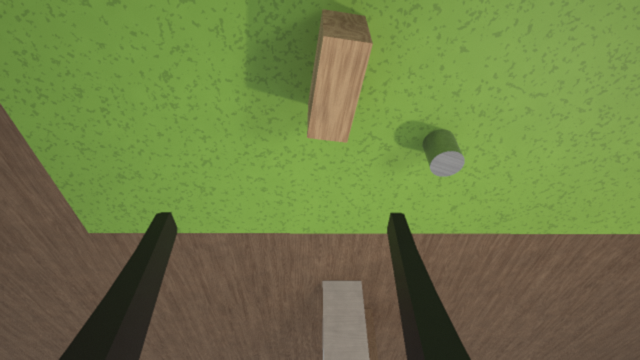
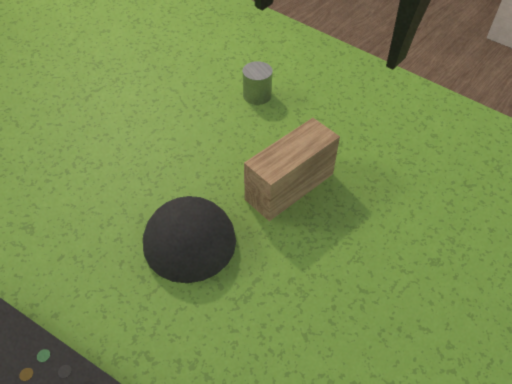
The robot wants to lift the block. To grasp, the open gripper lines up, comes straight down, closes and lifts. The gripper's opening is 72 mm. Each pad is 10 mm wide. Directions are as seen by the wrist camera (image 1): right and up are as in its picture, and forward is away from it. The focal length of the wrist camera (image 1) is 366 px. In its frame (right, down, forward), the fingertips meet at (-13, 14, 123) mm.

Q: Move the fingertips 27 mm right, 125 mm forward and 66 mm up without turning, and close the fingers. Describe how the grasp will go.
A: It's held firmly, and lifts cleanly.

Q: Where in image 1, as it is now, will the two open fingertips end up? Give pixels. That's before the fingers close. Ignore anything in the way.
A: (288, 102) and (393, 103)

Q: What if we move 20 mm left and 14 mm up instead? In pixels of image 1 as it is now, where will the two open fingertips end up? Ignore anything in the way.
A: (114, 178) and (329, 179)
